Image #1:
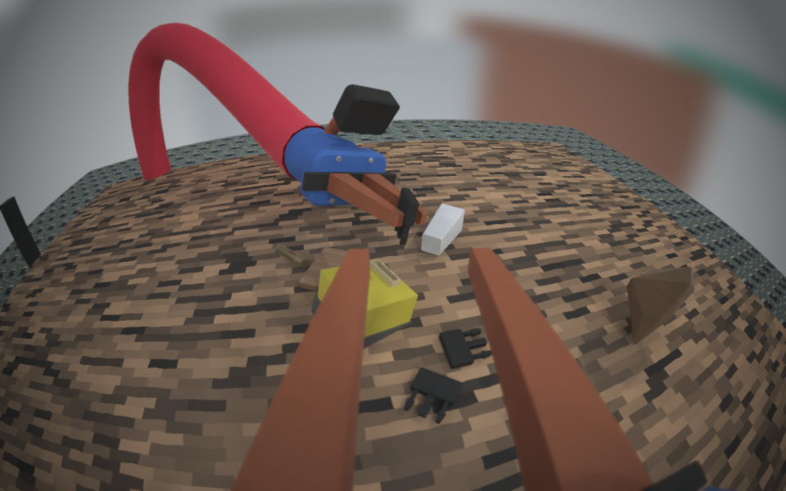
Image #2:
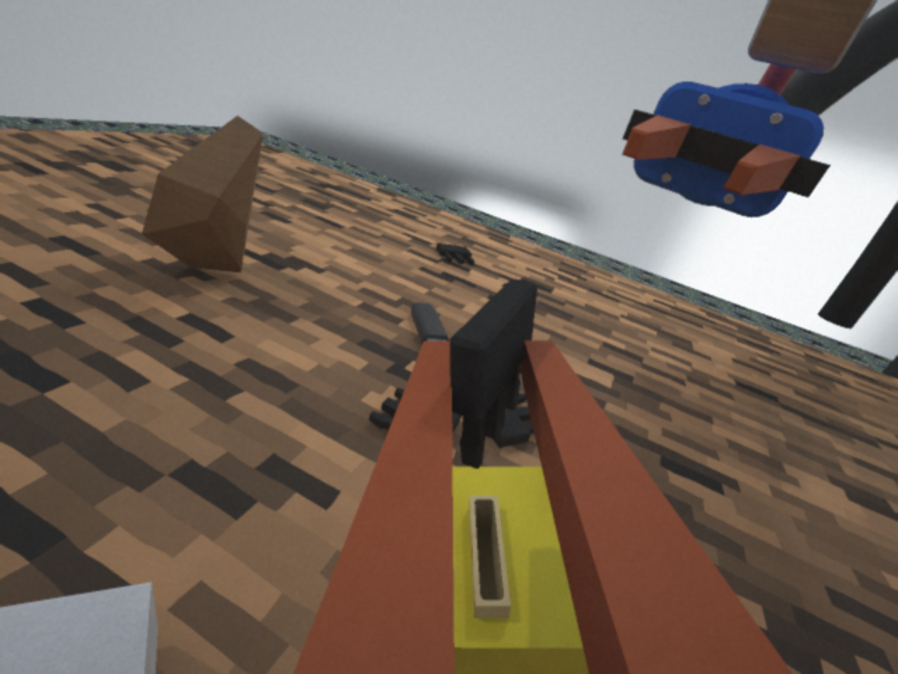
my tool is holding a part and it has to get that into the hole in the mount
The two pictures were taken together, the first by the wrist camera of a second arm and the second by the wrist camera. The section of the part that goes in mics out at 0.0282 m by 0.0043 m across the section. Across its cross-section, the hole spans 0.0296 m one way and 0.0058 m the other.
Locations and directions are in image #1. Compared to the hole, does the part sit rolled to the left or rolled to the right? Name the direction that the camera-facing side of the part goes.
left
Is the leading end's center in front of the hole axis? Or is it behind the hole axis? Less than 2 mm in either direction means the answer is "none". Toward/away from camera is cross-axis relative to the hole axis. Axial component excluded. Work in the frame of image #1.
in front
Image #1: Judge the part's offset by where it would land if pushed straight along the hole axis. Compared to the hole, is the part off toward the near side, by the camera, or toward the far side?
Toward the near side, 4.8 mm.
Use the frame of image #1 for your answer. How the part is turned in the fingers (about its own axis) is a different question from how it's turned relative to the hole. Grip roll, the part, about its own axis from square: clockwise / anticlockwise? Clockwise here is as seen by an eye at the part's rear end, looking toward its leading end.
clockwise
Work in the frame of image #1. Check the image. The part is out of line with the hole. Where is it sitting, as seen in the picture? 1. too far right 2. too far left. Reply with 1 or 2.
1
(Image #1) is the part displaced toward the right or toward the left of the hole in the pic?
toward the right
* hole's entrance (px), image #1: (385, 270)
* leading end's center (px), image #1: (399, 237)
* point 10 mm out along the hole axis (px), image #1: (387, 259)
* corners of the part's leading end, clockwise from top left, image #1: (394, 229), (399, 230), (405, 245), (399, 244)
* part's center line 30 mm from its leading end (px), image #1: (409, 199)
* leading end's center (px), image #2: (491, 431)
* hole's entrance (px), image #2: (487, 544)
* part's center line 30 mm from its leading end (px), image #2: (497, 323)
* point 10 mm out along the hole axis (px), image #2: (489, 519)
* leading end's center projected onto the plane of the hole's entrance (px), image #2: (485, 522)
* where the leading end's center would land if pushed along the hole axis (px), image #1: (390, 274)
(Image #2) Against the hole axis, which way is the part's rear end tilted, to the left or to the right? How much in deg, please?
left, 1°
